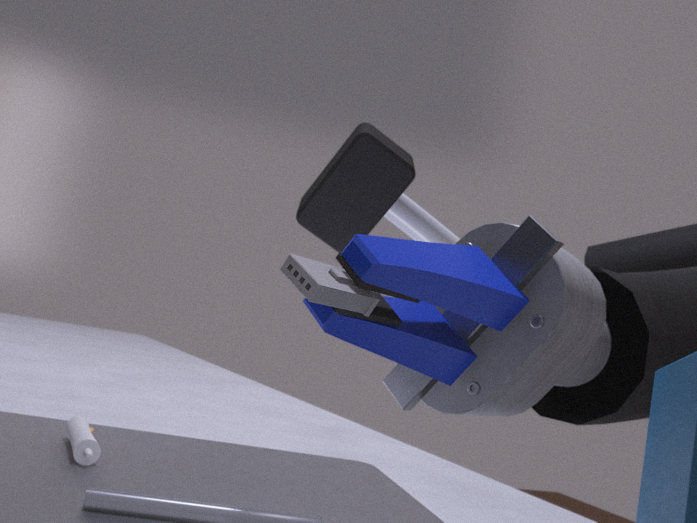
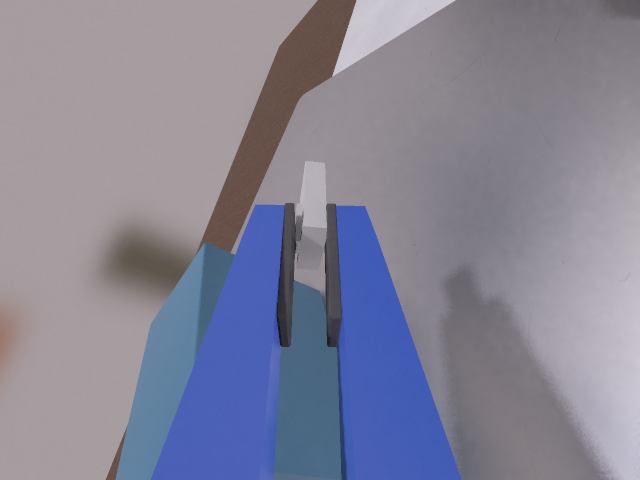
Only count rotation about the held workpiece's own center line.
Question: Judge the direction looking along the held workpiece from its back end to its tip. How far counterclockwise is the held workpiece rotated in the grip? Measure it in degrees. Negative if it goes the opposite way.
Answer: -7
